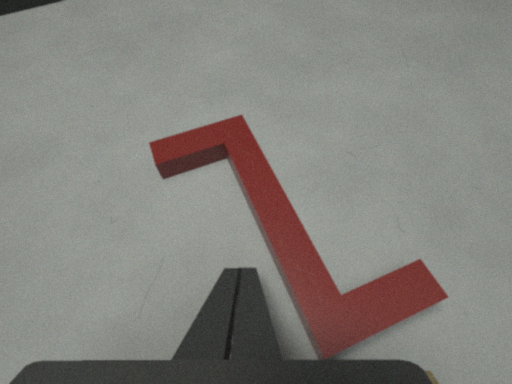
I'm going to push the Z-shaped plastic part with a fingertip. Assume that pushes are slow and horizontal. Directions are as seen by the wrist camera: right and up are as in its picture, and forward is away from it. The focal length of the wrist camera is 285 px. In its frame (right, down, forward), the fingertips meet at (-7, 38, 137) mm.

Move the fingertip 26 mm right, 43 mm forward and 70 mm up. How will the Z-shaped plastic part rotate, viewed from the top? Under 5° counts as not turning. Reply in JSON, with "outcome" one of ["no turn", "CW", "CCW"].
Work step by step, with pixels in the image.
The push goes from (240, 271) to (285, 141).
In the image, it goes mostly up.
The center of mass is at (272, 213).
The push's line passes left of the center of mass.
Pushing up, left of the center of mass, turns it clockwise.
Answer: {"outcome": "CW"}
